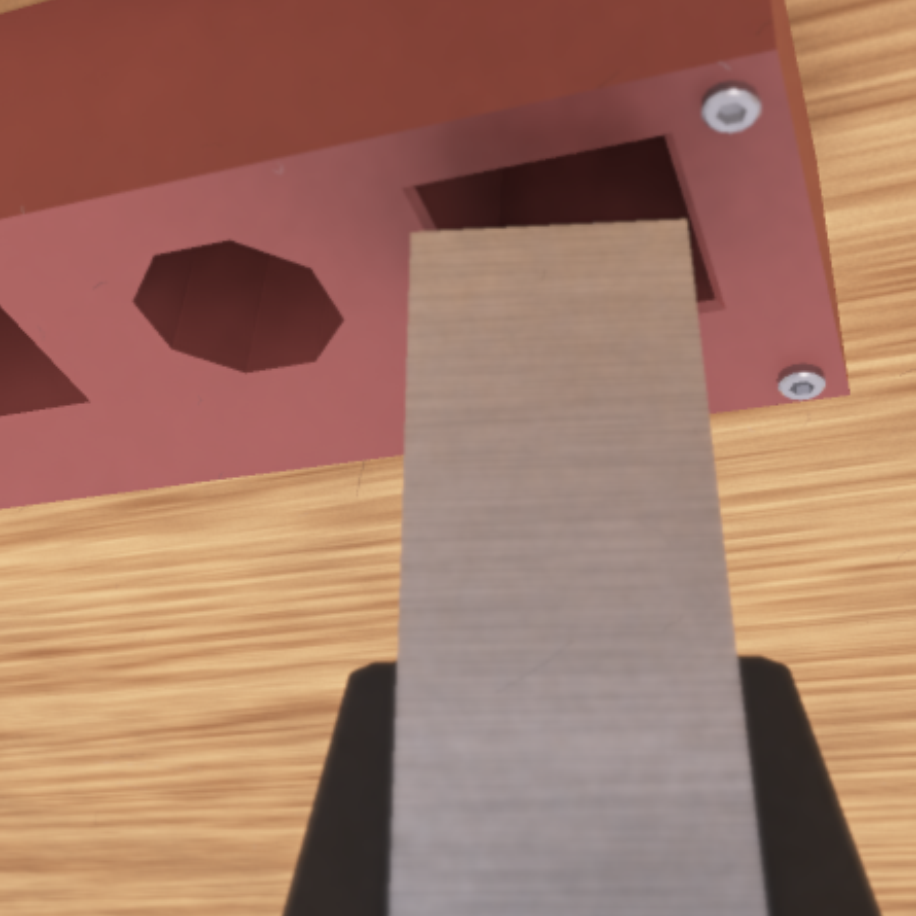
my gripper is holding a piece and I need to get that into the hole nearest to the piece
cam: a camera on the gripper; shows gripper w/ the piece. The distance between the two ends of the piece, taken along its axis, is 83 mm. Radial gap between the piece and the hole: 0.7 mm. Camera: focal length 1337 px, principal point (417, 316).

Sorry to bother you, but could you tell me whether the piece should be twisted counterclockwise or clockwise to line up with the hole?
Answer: Counterclockwise
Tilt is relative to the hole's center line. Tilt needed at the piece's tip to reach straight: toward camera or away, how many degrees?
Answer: Away, 4°
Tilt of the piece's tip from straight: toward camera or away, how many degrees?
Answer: Toward, 4°
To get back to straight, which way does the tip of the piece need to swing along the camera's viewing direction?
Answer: Away from the camera
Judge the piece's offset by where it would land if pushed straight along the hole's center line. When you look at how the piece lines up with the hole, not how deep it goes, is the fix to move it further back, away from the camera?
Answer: Yes
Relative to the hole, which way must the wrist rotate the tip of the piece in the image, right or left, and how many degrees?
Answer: Right, 3 degrees
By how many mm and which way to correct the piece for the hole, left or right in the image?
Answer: 2.0 mm right
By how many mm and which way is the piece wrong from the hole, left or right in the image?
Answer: 2.0 mm left
